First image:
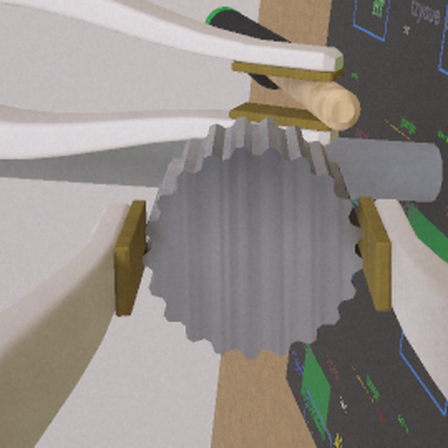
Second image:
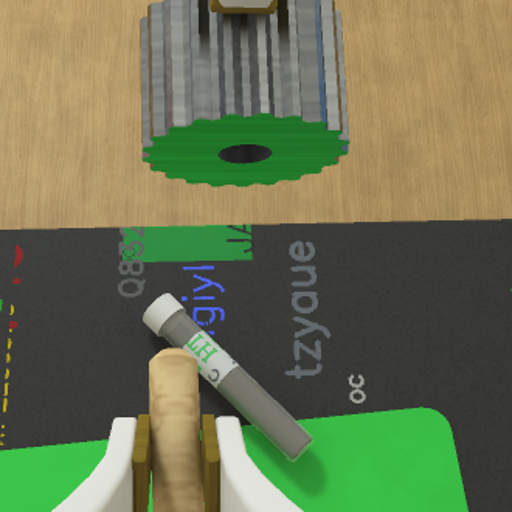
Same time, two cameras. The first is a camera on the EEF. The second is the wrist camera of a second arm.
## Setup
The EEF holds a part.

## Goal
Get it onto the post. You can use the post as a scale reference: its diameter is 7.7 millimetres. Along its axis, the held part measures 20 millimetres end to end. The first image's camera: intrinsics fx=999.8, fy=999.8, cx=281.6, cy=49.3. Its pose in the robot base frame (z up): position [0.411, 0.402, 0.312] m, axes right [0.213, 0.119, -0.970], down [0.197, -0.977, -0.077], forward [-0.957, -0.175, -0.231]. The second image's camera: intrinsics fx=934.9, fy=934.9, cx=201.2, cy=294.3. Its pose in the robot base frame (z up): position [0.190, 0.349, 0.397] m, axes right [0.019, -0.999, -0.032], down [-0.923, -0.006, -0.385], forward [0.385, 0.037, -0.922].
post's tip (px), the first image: (343, 111)
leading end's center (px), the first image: (253, 210)
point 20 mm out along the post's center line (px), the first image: (375, 134)
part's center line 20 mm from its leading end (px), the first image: (253, 253)
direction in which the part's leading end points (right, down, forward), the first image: [-0.03, -0.14, 0.99]
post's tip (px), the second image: (172, 352)
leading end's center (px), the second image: (245, 154)
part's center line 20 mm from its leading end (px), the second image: (240, 29)
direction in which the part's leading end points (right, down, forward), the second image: [0.03, 0.98, -0.21]
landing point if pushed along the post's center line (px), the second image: (256, 302)
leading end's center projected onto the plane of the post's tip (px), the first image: (230, 173)

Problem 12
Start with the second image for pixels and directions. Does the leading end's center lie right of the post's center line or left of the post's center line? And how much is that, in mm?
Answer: right, 13 mm

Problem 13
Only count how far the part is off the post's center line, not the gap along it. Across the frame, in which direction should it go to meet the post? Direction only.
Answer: left

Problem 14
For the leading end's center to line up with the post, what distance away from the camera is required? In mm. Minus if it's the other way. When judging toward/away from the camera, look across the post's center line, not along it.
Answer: 20

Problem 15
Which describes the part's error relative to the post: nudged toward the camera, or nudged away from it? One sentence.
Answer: It's nudged toward the camera.

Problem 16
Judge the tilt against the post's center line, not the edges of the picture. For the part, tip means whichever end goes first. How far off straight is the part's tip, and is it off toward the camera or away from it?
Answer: 10°, away from the camera

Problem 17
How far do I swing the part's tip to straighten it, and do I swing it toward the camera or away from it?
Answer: 10°, toward the camera

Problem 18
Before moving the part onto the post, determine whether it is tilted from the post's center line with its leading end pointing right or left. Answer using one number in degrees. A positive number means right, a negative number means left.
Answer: -1
